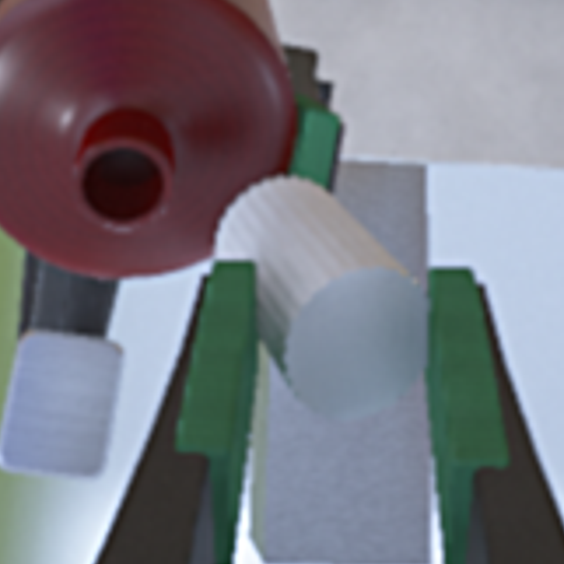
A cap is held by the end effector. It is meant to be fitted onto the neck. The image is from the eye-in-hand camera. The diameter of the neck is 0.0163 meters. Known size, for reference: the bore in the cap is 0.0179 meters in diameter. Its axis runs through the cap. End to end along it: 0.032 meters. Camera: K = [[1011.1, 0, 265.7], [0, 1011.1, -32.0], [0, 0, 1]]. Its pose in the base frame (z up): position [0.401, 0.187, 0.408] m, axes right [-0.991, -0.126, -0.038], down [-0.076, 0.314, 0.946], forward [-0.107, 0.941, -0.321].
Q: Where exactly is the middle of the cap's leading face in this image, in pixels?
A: (280, 240)
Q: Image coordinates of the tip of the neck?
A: (123, 185)
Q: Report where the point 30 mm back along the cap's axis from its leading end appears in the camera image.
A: (355, 336)
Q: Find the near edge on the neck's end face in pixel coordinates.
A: (120, 139)
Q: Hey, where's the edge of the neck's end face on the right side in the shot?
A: (173, 182)
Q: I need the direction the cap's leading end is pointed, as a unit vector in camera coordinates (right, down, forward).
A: [-0.32, -0.17, 0.93]
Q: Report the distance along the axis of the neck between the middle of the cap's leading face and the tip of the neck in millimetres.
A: 4.4 mm
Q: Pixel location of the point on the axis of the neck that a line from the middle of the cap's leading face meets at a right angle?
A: (121, 198)
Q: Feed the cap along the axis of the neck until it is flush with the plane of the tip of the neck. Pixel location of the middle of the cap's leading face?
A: (277, 226)
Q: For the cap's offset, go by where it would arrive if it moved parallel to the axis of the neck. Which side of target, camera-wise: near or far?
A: Far.
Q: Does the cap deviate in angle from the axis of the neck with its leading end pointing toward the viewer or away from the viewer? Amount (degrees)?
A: away, 5.7°
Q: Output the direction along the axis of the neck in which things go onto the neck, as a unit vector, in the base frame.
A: [0.00, 0.82, -0.57]
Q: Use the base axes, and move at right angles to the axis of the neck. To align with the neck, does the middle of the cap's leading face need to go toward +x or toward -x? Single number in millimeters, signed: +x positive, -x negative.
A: 25.6
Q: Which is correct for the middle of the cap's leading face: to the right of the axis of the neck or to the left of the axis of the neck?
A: right
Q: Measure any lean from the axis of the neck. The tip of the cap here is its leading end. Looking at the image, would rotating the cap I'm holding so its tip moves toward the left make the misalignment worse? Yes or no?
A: Yes
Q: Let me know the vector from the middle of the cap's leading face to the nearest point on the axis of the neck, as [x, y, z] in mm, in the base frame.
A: [25.6, -3.5, -5.0]
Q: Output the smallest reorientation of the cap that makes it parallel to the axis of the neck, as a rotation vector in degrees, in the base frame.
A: [-7, 8, 11]
